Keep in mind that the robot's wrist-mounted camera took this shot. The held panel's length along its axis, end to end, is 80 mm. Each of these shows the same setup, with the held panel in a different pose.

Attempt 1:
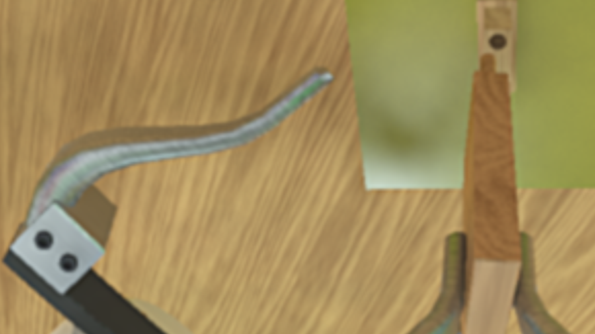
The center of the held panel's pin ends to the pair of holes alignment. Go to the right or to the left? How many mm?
right, 3.8 mm
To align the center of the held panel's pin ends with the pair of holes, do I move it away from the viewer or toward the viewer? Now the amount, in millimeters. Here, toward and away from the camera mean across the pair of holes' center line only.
toward, 1.6 mm
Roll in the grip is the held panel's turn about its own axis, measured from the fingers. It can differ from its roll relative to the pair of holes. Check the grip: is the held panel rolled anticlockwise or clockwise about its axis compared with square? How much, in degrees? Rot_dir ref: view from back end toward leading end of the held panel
clockwise, 6.1°
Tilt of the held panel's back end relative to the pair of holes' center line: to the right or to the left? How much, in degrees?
right, 0.9°
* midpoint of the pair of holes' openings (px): [497, 72]
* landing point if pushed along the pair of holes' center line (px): [484, 77]

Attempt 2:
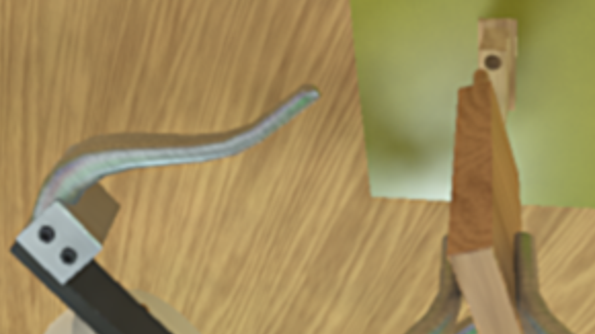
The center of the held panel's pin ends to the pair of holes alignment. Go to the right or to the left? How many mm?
right, 0.2 mm
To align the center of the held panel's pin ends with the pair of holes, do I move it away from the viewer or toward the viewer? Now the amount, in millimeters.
away, 0.2 mm
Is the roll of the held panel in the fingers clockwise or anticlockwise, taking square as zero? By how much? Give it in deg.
anticlockwise, 14.7°
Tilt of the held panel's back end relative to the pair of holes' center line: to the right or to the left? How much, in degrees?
right, 5.1°
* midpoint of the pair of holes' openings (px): [492, 92]
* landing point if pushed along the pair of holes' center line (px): [492, 91]

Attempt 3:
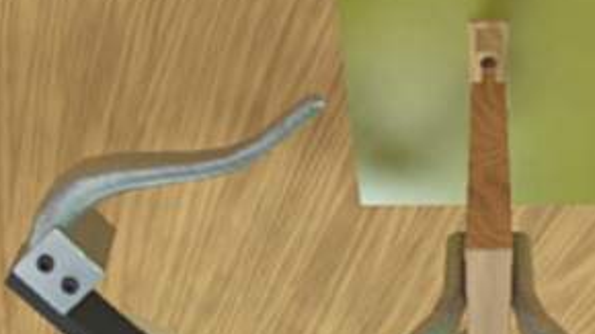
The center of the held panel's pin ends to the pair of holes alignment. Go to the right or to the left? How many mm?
0.0 mm
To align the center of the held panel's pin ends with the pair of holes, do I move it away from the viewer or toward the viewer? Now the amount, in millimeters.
0.0 mm
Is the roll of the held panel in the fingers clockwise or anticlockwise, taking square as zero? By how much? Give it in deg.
0.0°
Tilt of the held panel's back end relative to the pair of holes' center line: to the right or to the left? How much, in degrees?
0.0°
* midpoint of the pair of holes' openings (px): [488, 93]
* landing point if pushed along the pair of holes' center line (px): [488, 93]

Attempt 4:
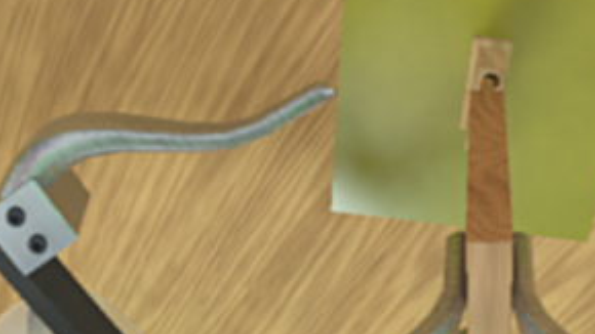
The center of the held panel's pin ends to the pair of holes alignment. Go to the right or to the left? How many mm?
left, 0.3 mm
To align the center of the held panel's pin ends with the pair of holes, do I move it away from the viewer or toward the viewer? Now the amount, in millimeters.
toward, 0.1 mm
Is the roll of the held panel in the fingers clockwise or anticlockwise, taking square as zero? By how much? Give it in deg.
0.0°
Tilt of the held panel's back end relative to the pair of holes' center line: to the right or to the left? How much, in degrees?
0.0°
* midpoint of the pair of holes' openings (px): [485, 111]
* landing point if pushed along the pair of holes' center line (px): [486, 111]

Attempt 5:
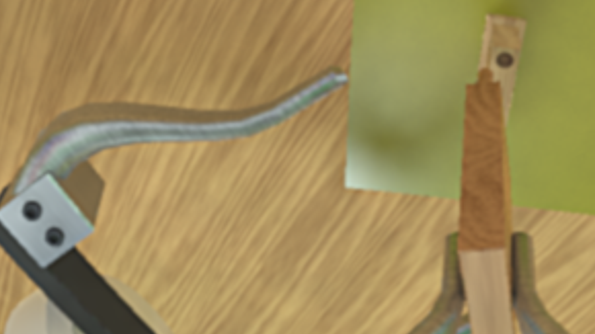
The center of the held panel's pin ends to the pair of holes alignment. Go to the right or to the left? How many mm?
right, 3.0 mm
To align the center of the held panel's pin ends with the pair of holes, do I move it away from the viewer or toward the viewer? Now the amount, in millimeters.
toward, 1.8 mm
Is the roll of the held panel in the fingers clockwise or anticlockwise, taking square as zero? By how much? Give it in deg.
anticlockwise, 5.8°
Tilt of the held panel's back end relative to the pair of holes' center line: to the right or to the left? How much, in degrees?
0.0°
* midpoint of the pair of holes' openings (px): [499, 90]
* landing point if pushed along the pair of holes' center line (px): [489, 95]
